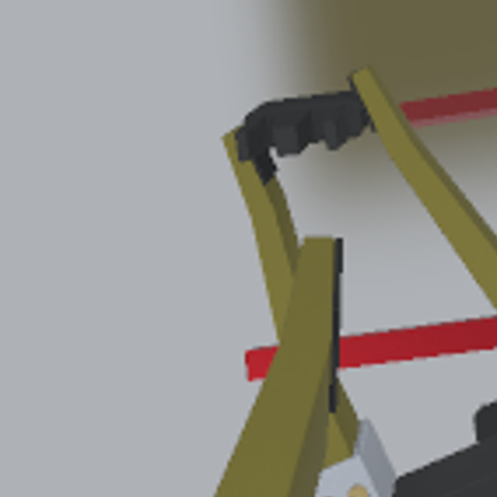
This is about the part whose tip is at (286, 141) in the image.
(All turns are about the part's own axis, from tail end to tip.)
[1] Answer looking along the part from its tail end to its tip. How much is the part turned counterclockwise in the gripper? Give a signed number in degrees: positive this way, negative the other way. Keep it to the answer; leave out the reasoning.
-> +18
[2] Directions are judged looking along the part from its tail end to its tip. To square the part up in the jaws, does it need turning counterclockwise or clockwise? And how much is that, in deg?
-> clockwise, 18 degrees
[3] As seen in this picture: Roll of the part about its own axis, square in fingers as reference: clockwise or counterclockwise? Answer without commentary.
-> clockwise
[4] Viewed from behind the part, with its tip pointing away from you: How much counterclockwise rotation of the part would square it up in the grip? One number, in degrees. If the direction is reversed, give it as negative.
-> -18
